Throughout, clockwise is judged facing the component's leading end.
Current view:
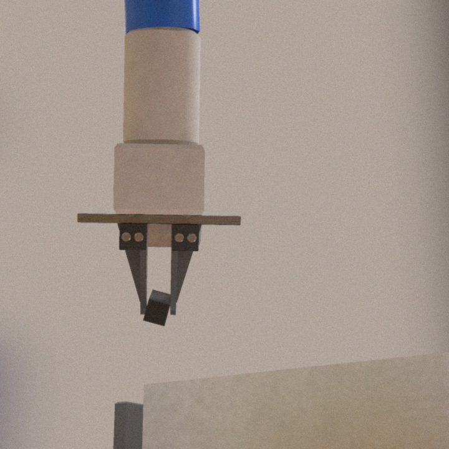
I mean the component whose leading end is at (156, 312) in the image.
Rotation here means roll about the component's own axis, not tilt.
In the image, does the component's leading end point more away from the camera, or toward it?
Toward

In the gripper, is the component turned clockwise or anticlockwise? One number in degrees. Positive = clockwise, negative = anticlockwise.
+14
